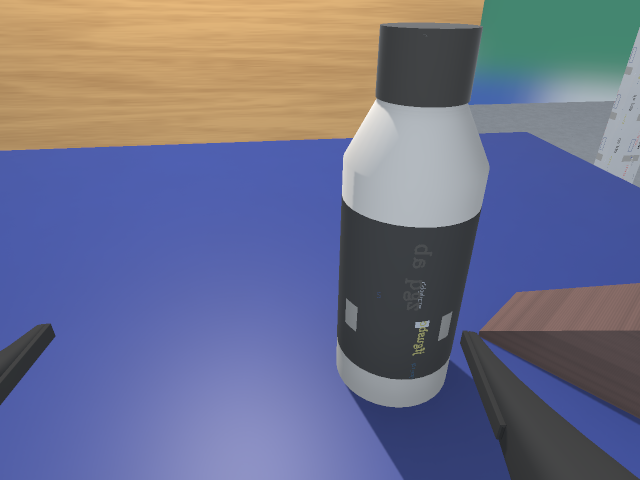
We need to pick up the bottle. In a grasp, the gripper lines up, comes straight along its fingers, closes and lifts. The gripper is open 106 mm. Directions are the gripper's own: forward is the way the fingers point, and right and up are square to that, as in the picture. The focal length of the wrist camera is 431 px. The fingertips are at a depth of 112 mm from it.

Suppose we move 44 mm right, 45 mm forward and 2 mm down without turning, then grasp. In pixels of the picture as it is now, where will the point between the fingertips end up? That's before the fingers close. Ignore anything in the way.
[400, 251]

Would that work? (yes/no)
yes

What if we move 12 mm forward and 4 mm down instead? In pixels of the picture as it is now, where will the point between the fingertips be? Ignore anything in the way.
[263, 314]

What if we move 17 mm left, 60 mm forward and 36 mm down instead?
[243, 299]

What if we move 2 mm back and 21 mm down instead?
[260, 395]

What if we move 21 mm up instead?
[250, 265]

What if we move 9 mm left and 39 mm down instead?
[235, 429]

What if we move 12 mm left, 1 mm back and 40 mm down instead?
[223, 434]
